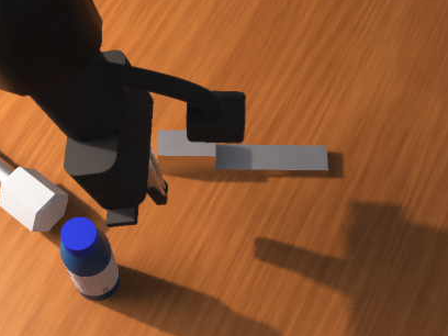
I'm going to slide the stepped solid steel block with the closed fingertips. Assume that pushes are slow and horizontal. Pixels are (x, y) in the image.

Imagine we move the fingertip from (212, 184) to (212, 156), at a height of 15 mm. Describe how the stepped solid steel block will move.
It slides, and turns clockwise by about 10° (seen from above).
